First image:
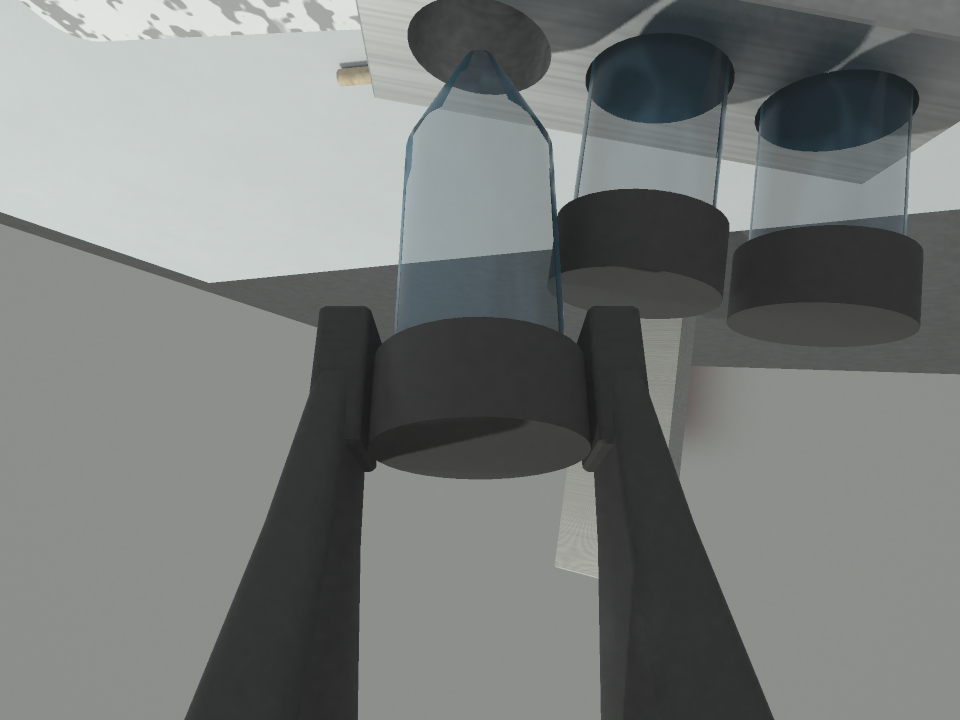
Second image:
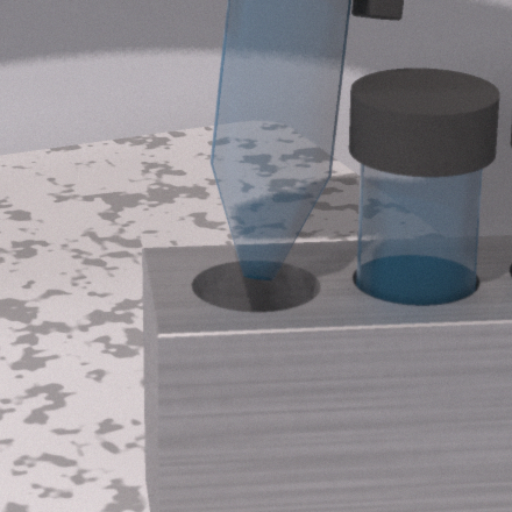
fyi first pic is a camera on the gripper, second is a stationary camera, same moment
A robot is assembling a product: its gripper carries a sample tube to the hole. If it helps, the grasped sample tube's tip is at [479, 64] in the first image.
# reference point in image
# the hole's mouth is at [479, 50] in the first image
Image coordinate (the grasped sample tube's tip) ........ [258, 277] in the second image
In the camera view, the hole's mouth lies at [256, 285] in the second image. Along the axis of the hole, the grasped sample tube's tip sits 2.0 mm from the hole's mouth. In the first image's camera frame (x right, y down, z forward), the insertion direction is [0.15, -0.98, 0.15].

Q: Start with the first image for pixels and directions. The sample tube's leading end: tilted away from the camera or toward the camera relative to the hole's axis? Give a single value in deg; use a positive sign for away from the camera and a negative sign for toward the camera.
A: 16
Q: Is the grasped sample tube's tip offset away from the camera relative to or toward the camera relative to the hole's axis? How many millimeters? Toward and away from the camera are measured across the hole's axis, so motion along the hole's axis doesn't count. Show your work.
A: The first image: leading end at [479, 64], hole at [479, 50]
The second image: leading end at [258, 277], hole at [256, 285]
Let g be the gap along the axis, d the offset away from the first image's camera, and s the offset to the right in the first image
s ≈ 0.4 mm
In the first image it looks 2.0 mm out along the axis: 0.81 g + 0.58 d = 2.0
In the second image it looks 1.5 mm out along the axis: 0.92 g - 0.4 d + 0.03 s = 1.5
Solving: g = 1.9 mm, d = 0.7 mm
Answer: away, 0.7 mm
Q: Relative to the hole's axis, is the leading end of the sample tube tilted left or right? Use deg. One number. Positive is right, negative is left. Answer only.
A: -7
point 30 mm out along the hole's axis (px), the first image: [451, 211]
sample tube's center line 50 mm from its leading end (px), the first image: [479, 313]
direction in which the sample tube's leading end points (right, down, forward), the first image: [0.00, -0.91, 0.41]
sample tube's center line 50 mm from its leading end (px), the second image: [287, 21]
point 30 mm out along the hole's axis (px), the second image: [257, 141]
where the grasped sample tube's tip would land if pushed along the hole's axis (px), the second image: [258, 287]
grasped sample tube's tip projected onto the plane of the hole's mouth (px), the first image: [481, 54]
